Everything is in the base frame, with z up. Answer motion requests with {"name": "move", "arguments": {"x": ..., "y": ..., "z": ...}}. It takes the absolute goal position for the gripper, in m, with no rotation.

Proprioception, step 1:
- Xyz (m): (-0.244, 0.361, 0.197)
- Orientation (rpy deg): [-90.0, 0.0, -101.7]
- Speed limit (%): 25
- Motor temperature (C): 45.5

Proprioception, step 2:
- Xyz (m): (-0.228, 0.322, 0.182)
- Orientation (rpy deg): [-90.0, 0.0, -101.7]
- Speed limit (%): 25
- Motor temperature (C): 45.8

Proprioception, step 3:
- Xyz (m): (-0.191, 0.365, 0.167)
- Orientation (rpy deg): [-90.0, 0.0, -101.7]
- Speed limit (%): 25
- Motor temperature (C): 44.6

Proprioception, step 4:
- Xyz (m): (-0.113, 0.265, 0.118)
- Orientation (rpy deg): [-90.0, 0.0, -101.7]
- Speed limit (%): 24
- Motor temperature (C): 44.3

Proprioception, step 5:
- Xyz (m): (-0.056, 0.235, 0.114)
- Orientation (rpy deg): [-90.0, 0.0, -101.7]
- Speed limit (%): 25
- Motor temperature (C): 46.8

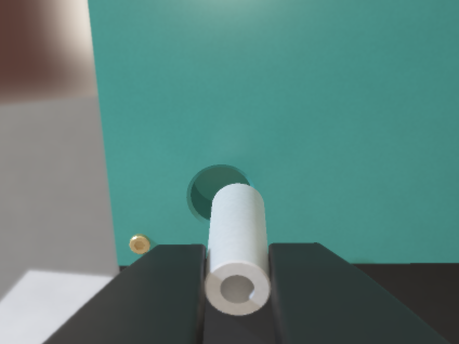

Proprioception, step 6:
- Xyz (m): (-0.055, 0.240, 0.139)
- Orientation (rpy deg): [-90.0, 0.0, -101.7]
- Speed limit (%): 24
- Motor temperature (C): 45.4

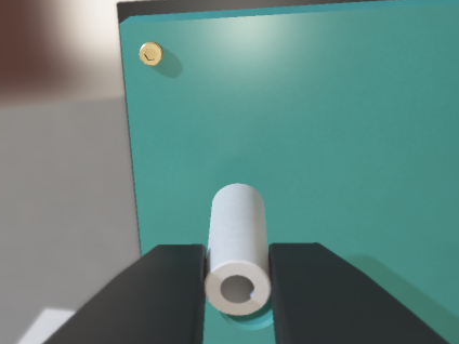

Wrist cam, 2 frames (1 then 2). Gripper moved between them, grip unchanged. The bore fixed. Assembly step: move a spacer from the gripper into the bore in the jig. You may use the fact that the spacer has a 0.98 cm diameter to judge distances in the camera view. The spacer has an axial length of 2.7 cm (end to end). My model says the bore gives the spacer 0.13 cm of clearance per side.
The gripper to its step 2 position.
{"name": "move", "arguments": {"x": -0.228, "y": 0.322, "z": 0.182}}

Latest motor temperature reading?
45.4 C
